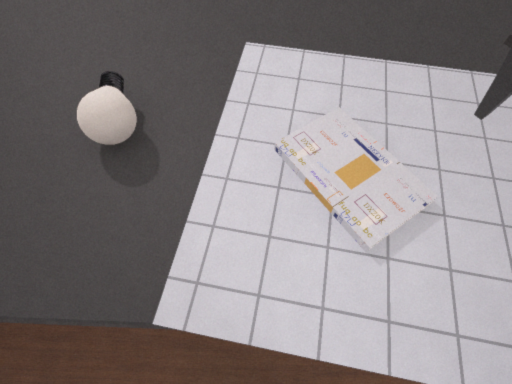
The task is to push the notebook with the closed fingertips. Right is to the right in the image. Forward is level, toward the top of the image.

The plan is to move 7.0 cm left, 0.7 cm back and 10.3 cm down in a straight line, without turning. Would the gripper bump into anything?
Yes.
